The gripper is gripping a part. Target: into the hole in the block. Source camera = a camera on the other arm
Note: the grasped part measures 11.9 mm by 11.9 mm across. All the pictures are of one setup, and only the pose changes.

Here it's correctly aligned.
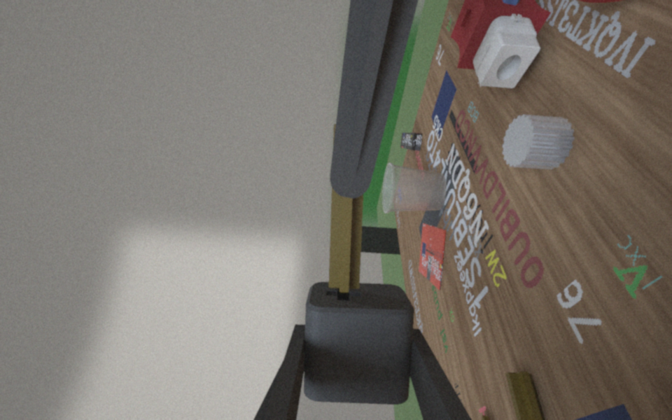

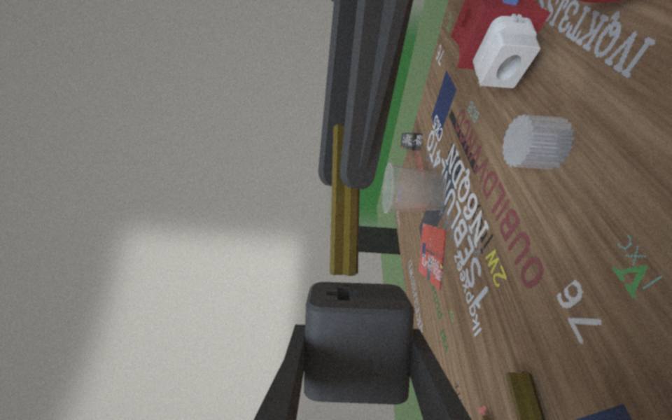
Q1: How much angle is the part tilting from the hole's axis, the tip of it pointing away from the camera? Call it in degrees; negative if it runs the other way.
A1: -12
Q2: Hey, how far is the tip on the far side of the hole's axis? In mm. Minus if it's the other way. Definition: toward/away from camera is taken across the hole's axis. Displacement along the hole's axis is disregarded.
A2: 6.1
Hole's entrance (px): (343, 293)
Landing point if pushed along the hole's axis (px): (343, 287)
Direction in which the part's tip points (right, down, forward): [-0.03, 1.00, -0.09]

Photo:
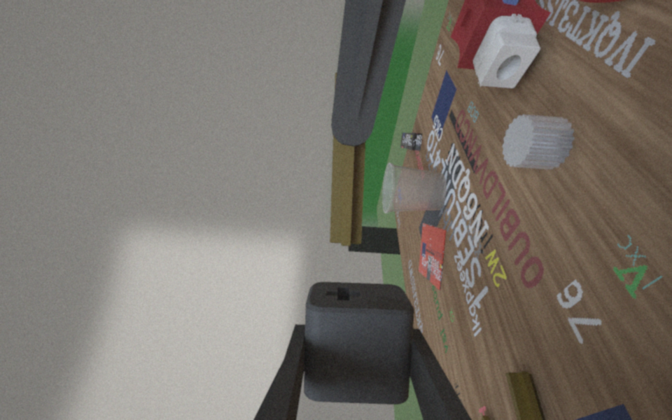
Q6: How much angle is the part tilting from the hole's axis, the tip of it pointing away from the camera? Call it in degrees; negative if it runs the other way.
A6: 0
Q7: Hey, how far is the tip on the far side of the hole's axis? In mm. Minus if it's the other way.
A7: -0.5
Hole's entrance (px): (343, 293)
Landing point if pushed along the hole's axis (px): (343, 293)
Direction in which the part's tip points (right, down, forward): [-0.03, 0.99, 0.12]

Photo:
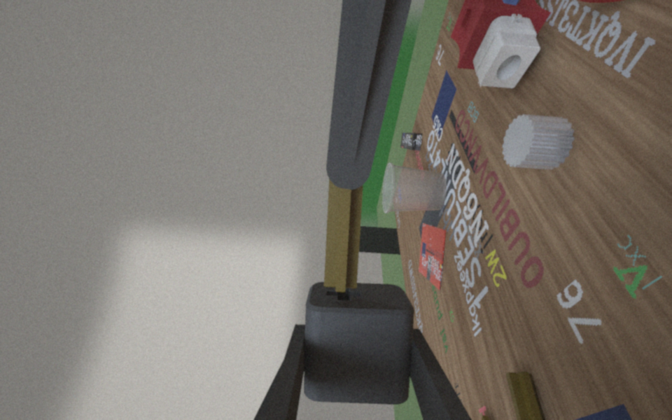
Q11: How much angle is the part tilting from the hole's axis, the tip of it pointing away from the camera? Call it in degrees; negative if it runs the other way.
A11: 0
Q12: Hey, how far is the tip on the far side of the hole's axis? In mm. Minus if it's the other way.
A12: -7.7
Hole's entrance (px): (343, 293)
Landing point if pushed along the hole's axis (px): (339, 301)
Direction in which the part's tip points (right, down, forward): [-0.05, 0.99, 0.12]

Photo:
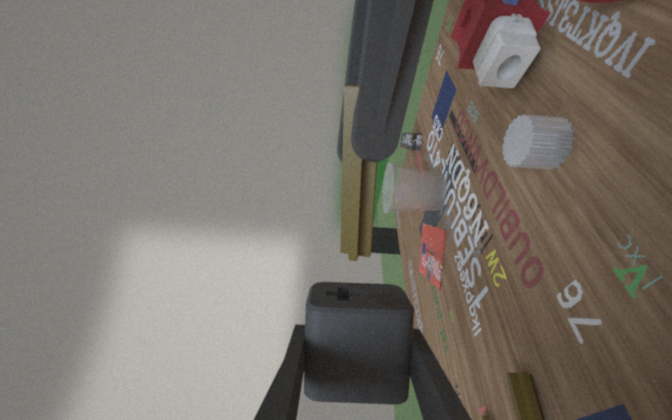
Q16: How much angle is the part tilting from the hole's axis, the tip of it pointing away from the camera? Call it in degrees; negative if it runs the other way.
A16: 16
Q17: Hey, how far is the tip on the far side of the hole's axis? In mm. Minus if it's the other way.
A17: 3.6
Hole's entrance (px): (343, 293)
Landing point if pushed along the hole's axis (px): (354, 290)
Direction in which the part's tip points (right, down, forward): [-0.02, 0.92, 0.38]
